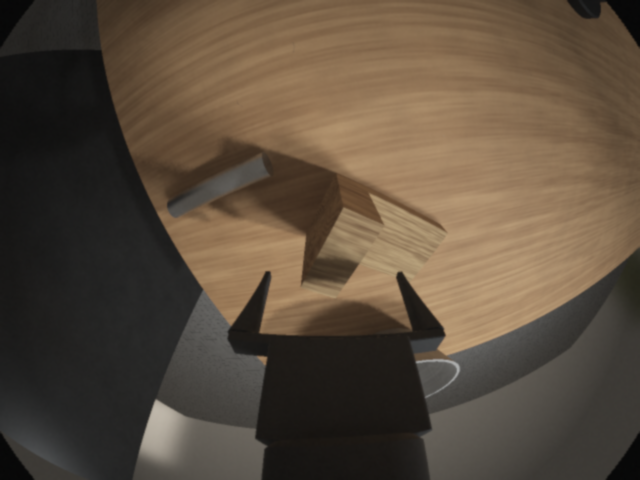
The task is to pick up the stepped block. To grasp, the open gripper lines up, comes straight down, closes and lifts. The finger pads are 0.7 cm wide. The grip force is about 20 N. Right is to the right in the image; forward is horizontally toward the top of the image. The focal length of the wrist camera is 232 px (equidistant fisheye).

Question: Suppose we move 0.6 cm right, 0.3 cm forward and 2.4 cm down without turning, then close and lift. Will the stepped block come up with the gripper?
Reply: Yes.

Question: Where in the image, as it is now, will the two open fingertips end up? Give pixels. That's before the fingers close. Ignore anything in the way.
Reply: (284, 250) and (396, 251)
